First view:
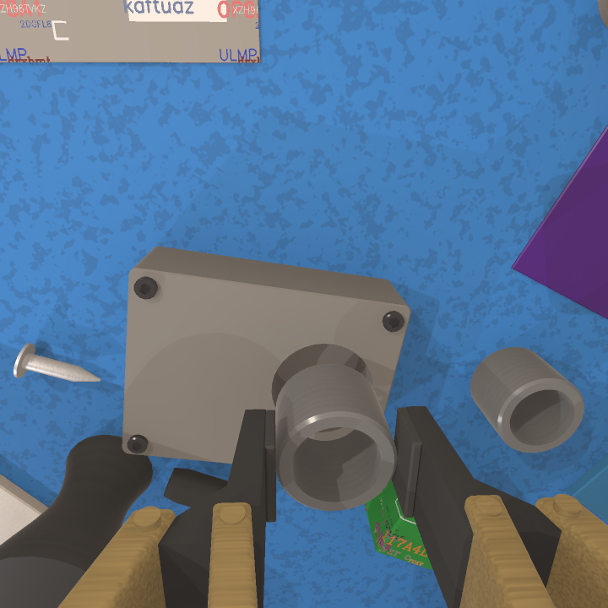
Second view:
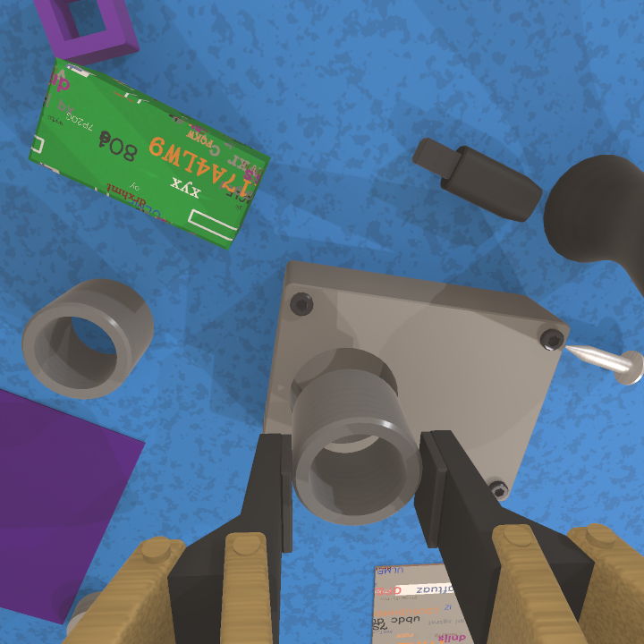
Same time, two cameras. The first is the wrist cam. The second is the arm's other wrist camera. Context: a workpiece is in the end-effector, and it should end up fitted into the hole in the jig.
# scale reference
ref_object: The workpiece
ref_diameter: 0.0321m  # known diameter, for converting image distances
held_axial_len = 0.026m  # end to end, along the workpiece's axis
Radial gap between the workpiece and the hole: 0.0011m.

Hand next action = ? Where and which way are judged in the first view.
It's lined up and straight, so push it straight in.
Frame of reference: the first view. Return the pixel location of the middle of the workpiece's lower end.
(326, 409)
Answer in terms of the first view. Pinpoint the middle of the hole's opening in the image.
(322, 389)
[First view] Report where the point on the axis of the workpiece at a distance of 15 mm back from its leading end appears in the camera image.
(332, 439)
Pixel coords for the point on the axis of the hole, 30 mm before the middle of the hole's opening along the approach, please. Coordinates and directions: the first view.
(332, 446)
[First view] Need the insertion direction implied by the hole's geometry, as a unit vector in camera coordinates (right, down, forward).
[-0.06, -0.35, 0.94]
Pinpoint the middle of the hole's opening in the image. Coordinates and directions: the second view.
(343, 397)
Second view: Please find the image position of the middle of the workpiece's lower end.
(346, 418)
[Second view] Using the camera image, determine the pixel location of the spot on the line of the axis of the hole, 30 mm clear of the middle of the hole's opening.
(354, 456)
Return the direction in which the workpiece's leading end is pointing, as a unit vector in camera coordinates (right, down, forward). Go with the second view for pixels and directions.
[-0.05, -0.35, 0.93]
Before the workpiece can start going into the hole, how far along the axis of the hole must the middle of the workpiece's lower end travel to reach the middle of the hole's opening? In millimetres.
11.8 mm
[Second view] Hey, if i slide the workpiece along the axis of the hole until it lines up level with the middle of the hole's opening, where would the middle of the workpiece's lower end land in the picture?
(343, 398)
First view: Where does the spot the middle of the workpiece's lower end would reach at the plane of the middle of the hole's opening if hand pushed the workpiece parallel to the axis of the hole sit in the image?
(323, 389)
